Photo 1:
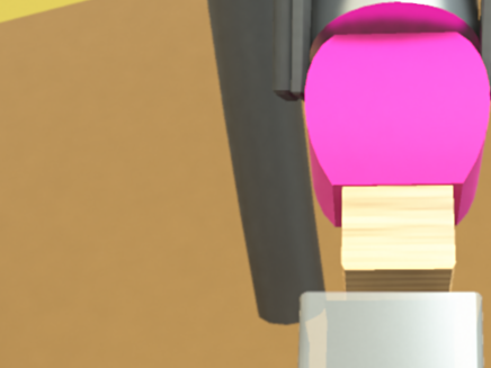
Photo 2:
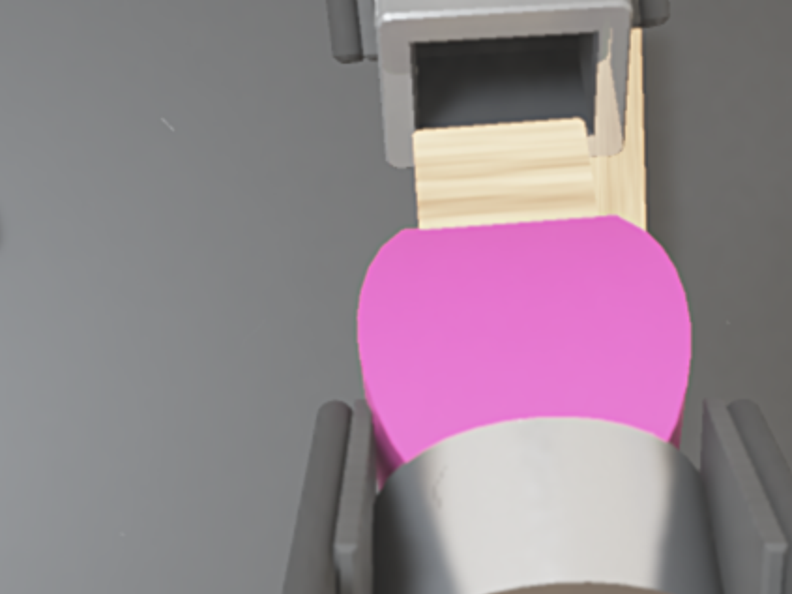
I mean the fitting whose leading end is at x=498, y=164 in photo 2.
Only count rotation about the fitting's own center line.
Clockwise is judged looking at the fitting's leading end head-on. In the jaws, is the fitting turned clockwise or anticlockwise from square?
Clockwise

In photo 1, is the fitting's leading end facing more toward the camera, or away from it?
Toward

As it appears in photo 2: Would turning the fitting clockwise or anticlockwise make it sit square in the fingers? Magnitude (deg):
Clockwise, 2°

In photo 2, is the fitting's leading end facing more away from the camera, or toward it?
Away
